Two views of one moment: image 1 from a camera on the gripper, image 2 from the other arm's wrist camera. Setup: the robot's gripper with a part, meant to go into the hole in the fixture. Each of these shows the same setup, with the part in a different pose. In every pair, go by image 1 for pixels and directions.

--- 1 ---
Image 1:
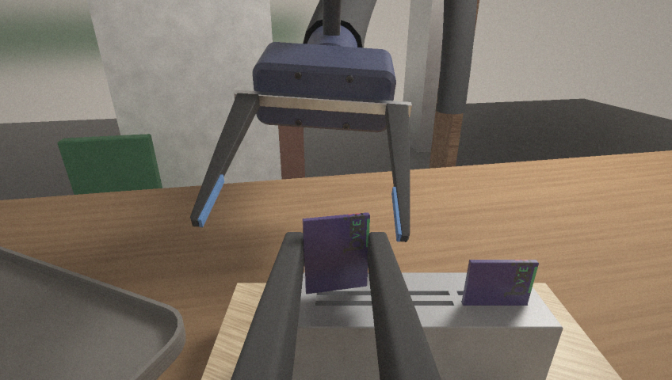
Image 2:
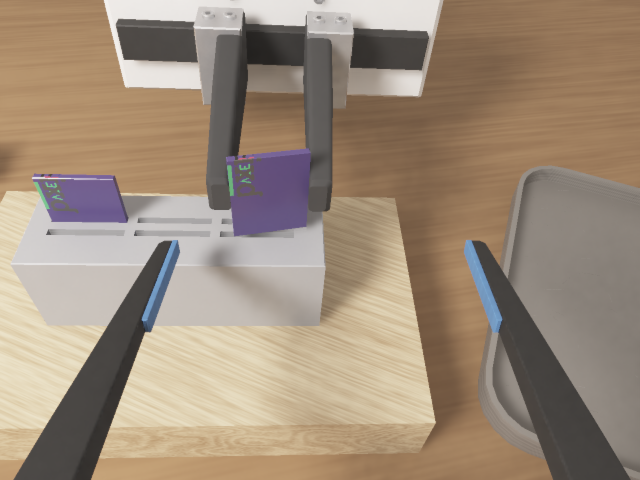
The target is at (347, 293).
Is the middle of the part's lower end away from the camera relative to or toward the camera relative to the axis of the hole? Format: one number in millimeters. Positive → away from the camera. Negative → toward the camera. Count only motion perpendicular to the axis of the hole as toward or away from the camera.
-0.3

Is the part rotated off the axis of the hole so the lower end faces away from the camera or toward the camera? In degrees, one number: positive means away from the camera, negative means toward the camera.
0

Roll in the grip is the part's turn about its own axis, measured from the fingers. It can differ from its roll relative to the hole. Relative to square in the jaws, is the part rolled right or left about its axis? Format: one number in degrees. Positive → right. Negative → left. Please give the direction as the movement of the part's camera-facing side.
11
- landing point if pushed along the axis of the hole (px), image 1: (336, 293)
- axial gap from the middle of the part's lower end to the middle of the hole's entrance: 2.3 mm

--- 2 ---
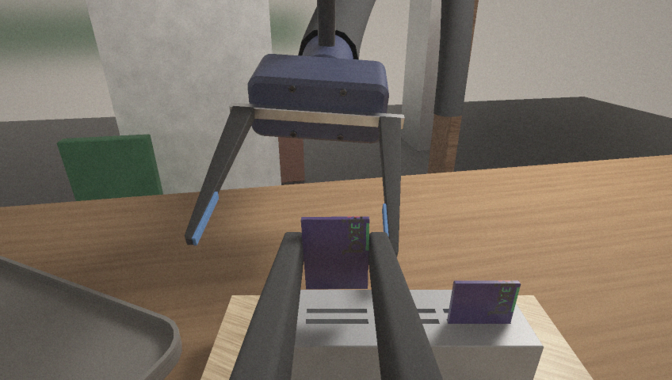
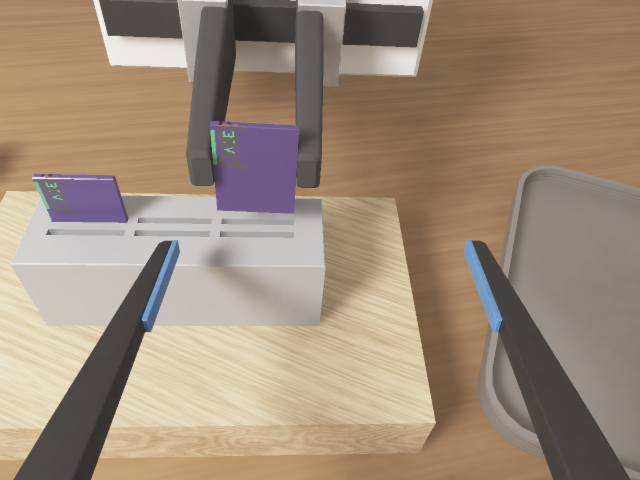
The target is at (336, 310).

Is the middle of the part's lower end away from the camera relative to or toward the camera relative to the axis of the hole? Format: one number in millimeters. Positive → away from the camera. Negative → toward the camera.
0.2

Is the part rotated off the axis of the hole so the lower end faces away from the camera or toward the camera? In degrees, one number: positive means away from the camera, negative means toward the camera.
2

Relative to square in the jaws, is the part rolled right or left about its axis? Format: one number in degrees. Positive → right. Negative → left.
-1
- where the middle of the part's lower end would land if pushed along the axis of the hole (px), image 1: (336, 310)
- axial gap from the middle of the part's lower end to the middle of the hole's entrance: 11.7 mm

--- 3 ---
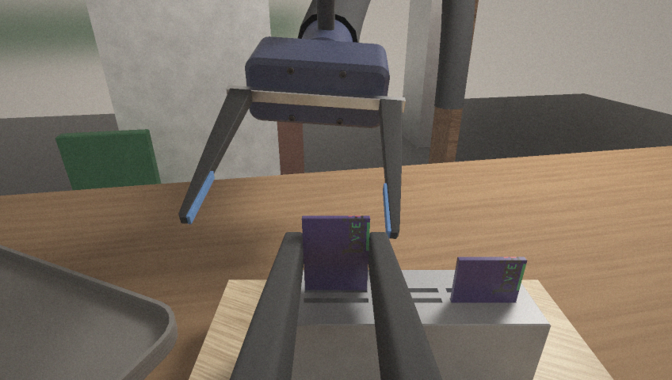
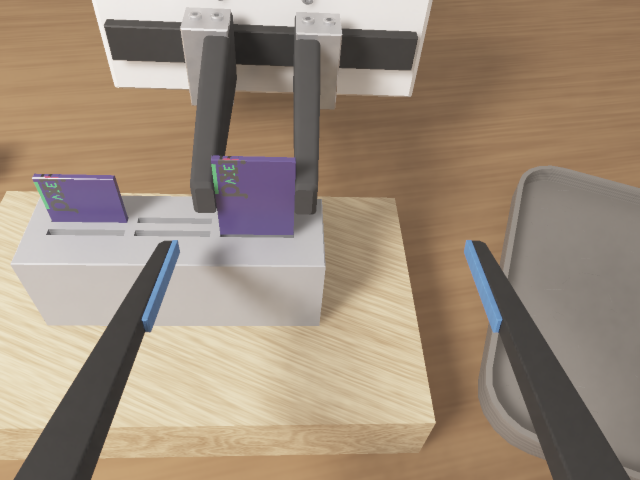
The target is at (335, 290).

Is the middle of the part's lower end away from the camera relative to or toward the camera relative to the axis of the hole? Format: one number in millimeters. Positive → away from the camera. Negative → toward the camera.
0.0

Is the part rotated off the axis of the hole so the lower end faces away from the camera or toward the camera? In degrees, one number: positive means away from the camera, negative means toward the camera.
0

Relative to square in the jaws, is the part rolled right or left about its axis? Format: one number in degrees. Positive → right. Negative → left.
0
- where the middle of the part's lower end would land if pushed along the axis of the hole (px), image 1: (335, 290)
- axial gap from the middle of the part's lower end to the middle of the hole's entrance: 0.9 mm

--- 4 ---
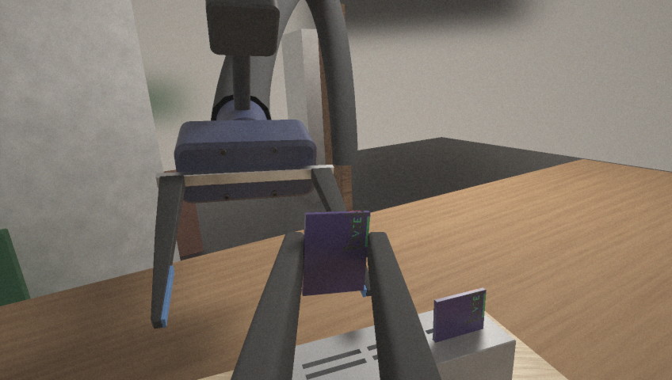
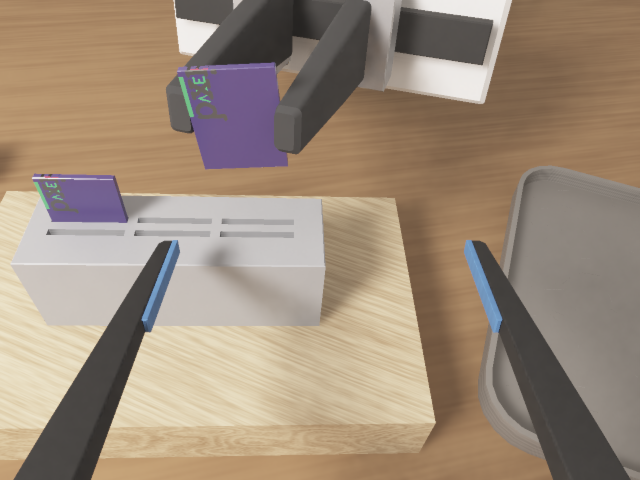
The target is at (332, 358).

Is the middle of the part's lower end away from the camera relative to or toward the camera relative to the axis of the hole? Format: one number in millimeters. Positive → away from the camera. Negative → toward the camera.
0.6

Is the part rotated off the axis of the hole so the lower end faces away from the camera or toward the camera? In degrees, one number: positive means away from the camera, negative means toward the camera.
-2

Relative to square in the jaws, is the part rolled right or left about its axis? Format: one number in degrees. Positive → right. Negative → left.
16
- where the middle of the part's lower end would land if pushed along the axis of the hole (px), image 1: (337, 357)
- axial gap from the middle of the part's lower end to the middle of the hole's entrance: 30.0 mm
